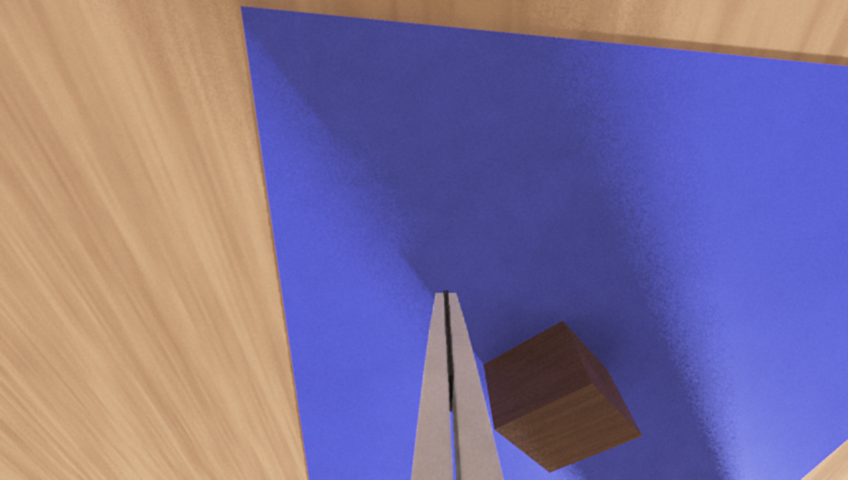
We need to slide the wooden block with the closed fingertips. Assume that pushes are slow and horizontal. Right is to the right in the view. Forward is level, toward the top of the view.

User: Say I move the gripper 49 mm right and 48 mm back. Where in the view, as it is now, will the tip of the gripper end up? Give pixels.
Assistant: [565, 402]

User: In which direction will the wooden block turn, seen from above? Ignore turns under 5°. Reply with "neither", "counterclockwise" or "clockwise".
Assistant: clockwise

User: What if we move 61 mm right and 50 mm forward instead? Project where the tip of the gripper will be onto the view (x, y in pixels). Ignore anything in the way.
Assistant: [690, 158]

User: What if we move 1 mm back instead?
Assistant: [445, 311]

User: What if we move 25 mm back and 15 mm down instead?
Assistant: [441, 332]

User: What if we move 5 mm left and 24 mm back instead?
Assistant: [429, 358]

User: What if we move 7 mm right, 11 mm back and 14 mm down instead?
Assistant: [461, 306]

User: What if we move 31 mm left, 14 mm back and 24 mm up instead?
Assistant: [339, 400]
